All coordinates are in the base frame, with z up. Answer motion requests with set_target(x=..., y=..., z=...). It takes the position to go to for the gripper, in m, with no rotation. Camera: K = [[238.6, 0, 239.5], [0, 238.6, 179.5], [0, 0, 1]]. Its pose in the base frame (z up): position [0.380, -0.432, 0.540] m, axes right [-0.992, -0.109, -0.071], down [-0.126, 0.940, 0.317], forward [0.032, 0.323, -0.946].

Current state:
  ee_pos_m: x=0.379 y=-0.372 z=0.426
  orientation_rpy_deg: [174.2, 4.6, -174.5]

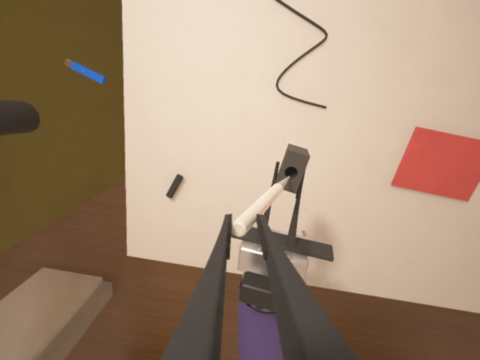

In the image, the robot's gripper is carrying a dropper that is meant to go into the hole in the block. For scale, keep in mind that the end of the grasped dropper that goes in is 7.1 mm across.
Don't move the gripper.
set_target(x=0.379, y=-0.372, z=0.426)
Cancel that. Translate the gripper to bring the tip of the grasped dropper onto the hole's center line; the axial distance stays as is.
set_target(x=0.378, y=-0.376, z=0.426)
